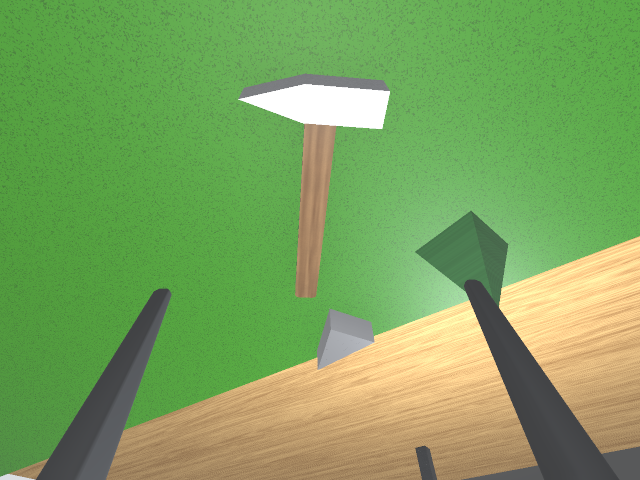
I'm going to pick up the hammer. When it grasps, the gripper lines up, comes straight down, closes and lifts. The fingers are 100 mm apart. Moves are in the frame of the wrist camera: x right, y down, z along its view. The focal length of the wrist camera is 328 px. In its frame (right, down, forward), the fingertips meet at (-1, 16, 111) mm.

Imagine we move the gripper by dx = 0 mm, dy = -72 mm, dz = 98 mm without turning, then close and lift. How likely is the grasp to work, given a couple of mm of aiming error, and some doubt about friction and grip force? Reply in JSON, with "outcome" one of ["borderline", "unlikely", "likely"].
{"outcome": "borderline"}
